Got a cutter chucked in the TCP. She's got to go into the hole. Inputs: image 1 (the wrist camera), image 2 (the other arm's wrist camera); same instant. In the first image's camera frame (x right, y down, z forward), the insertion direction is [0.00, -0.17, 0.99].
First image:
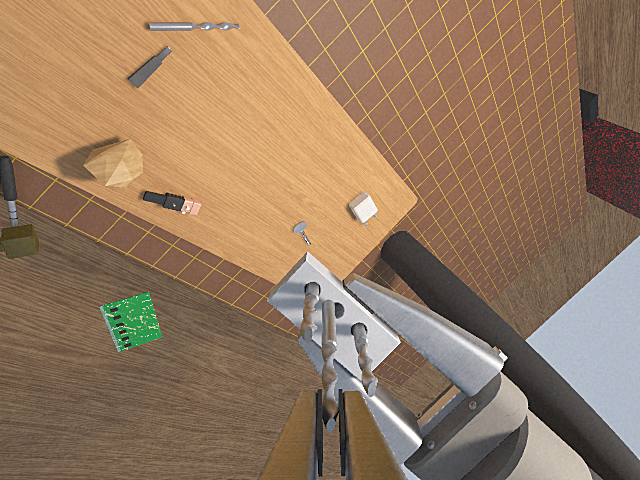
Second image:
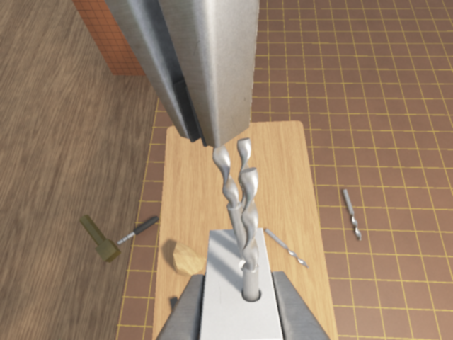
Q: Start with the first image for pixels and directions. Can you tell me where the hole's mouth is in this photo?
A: (335, 310)
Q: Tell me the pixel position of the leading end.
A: (328, 304)
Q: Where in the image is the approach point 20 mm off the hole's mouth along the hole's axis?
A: (337, 324)
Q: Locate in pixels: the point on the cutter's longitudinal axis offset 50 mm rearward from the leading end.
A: (329, 365)
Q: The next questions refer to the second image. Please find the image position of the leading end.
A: (247, 256)
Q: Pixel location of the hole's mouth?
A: (248, 265)
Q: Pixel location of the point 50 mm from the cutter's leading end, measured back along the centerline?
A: (227, 181)
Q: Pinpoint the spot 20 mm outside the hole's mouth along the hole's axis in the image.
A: (247, 233)
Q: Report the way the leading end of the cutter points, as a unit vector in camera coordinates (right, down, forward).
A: [0.21, 0.81, 0.54]
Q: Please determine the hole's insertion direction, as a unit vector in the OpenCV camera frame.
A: [0.05, 0.91, 0.42]
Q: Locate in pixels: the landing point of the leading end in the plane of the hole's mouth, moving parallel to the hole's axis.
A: (247, 257)
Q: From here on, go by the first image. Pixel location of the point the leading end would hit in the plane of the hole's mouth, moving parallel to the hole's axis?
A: (328, 304)
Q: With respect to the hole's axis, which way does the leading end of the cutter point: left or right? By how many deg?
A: right, 0.8°
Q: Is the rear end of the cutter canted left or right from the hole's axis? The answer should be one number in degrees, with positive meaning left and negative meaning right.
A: 0.8
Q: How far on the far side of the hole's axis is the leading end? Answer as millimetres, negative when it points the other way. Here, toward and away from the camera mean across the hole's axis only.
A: -4
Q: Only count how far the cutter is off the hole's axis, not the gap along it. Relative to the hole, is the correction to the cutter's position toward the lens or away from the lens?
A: Away from the lens
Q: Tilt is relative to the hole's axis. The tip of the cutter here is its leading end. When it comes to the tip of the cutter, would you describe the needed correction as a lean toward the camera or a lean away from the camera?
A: Away
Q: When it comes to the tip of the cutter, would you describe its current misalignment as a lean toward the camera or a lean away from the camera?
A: Toward
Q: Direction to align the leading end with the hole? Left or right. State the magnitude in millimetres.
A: right, 4 mm
